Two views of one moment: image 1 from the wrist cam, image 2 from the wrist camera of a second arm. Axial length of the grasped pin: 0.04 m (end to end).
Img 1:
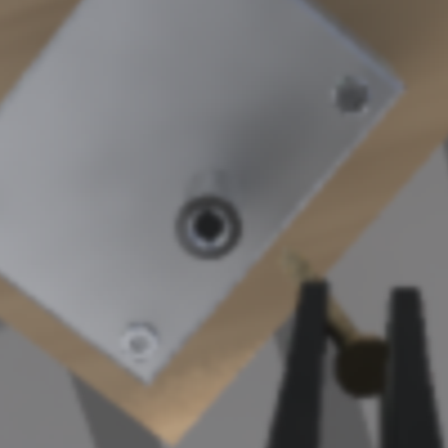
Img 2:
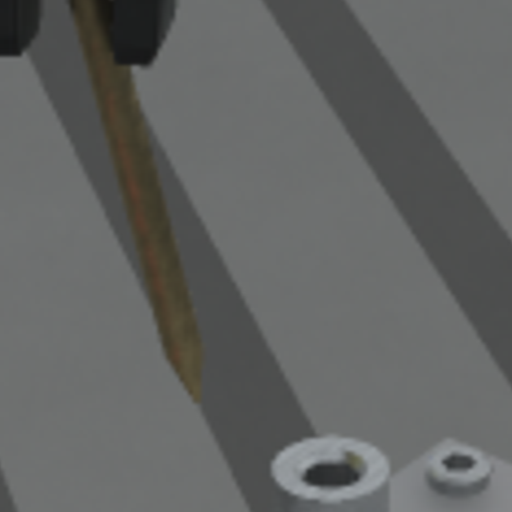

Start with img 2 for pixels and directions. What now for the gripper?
Swing the grasped pin's rear end 11° to the right, pivoting on its tip. Shift the grasped pin 10 mm to the right and 2 mm nearer to the camera. Then push it straight in.

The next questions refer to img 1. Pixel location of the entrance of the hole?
(208, 228)

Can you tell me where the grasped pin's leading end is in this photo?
(284, 249)

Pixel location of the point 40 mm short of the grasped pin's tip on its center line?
(366, 367)

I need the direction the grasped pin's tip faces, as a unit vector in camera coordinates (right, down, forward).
[-0.22, -0.30, 0.93]

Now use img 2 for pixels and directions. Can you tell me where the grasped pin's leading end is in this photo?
(197, 401)

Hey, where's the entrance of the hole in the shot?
(330, 468)

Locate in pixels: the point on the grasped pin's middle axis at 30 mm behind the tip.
(97, 25)

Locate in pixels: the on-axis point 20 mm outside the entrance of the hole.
(327, 227)

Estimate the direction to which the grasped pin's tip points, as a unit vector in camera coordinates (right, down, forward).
[0.20, 0.74, 0.65]

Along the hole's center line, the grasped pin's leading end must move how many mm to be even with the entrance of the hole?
5 mm

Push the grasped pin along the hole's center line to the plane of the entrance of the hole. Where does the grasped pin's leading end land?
(200, 459)

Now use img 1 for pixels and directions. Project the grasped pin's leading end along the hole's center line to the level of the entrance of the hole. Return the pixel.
(284, 238)
